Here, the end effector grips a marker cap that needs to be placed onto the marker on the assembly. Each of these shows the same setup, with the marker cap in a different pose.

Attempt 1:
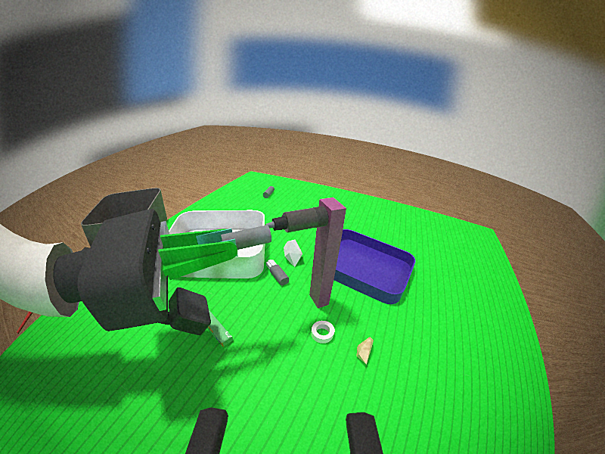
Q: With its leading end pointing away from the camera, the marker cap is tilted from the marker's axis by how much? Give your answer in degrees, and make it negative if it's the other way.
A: -1
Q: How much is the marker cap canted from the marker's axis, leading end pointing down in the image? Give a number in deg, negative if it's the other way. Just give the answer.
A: -2
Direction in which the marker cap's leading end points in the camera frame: [0.92, -0.20, 0.35]

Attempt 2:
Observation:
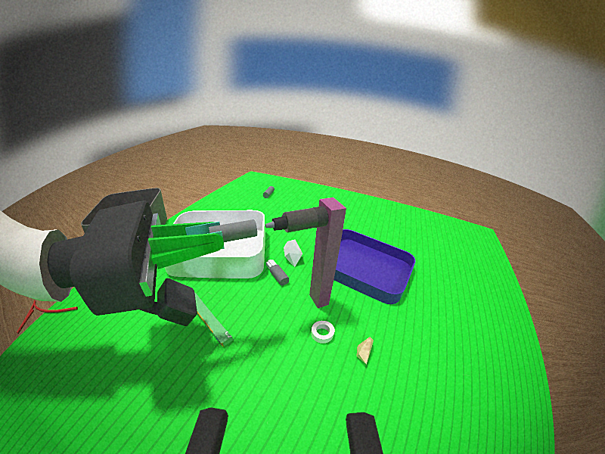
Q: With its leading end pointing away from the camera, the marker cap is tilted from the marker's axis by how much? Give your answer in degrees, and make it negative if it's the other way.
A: 0
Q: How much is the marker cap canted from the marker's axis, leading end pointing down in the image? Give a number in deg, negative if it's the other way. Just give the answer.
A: 0
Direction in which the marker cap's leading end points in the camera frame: [0.92, -0.17, 0.36]

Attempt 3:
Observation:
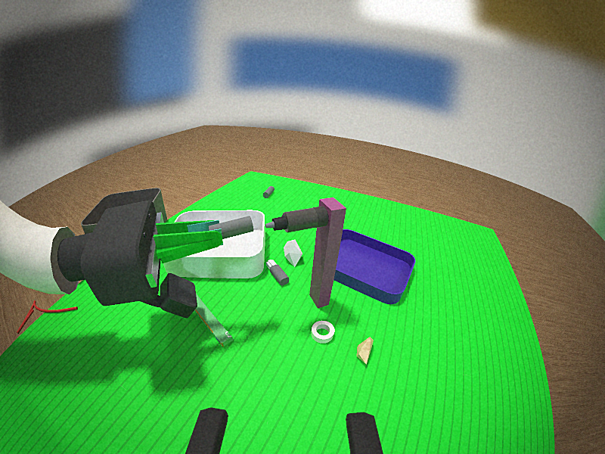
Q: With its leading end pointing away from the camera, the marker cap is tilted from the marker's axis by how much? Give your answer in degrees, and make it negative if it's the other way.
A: -3
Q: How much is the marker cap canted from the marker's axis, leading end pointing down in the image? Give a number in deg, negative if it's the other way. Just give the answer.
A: -4
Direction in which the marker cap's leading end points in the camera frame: [0.92, -0.24, 0.31]

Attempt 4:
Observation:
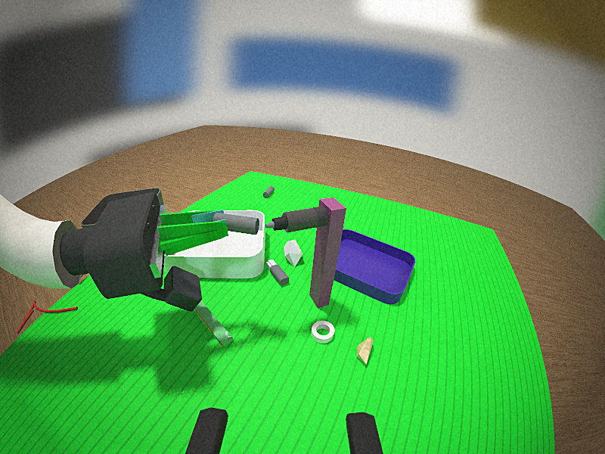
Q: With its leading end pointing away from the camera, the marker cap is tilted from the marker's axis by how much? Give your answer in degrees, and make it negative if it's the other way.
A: -26
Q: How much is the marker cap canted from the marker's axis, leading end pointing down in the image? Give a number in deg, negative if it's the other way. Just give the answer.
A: 17
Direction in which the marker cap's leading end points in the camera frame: [0.99, 0.13, -0.06]
